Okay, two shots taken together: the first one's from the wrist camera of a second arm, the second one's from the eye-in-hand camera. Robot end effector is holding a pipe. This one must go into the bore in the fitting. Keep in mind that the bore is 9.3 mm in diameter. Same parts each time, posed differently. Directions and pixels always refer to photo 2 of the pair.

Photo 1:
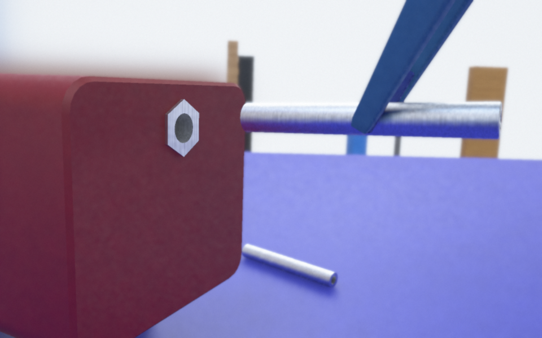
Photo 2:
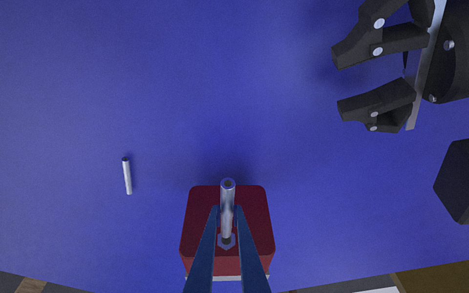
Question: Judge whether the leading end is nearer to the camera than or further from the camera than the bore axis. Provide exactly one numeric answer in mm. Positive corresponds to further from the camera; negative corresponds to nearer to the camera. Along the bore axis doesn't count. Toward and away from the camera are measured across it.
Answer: -4.6
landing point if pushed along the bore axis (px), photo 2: (225, 244)

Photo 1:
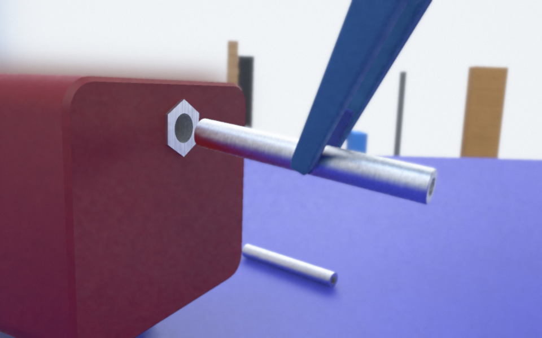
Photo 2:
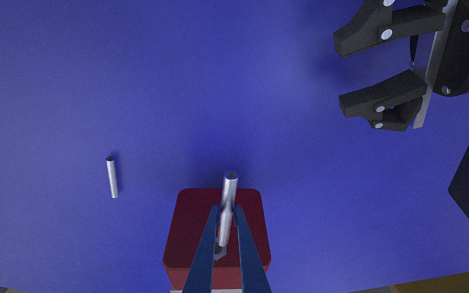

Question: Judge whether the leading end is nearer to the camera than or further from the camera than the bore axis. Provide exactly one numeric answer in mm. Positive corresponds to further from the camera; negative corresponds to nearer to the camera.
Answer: 0.2
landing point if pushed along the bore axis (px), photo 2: (222, 247)

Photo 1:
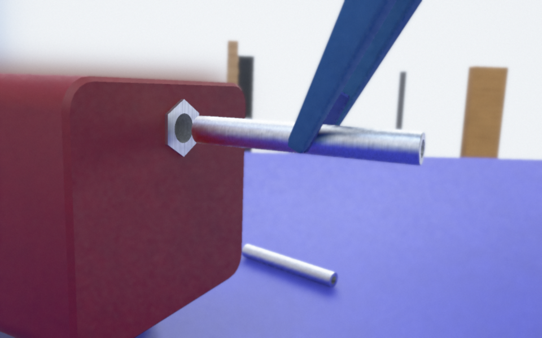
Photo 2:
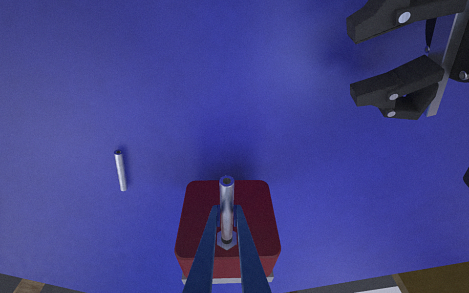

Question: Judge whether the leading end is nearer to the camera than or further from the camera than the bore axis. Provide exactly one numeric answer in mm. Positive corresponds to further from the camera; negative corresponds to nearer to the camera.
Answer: 0.0
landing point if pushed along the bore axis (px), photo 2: (226, 238)

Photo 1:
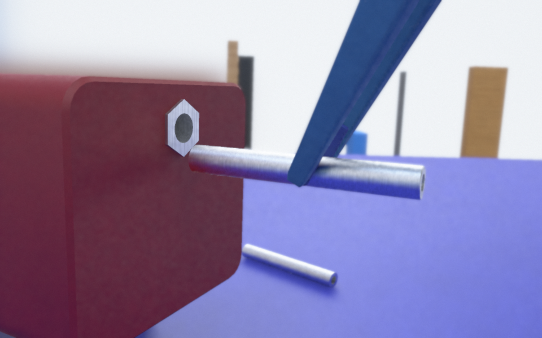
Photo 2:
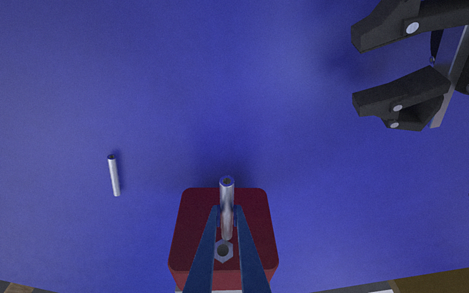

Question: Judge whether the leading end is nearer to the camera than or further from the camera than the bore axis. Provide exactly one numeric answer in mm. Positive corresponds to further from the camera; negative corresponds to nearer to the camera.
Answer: 8.6
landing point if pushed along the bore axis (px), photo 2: (226, 238)

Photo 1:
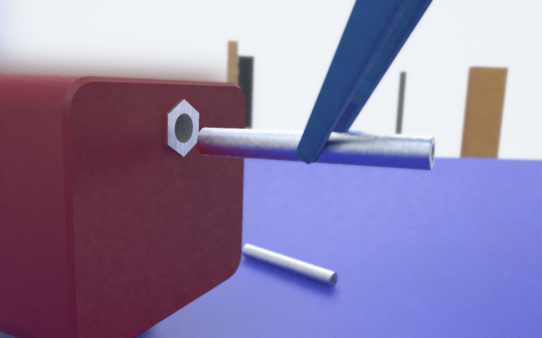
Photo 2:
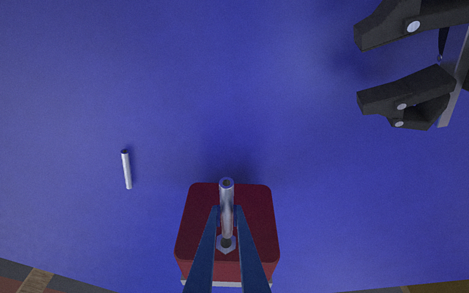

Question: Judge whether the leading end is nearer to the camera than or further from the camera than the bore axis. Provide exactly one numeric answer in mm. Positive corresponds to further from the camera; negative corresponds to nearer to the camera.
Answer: 3.3
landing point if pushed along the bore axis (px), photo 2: (227, 238)

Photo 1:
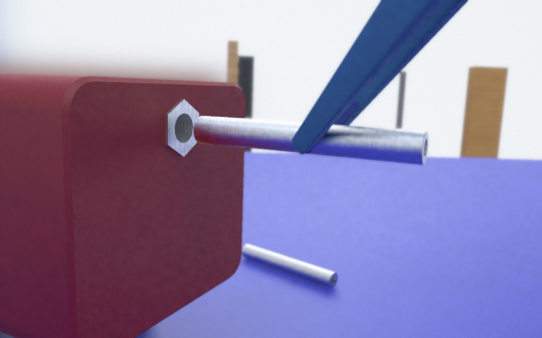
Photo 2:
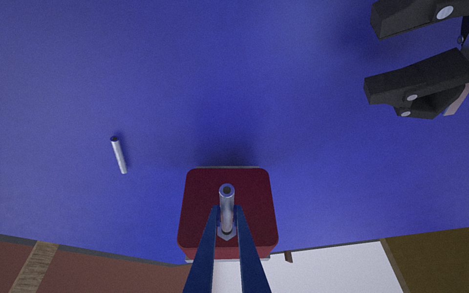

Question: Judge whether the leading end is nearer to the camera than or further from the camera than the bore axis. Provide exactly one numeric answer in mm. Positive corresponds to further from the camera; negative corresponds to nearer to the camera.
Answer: 0.0
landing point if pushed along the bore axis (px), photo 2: (226, 229)
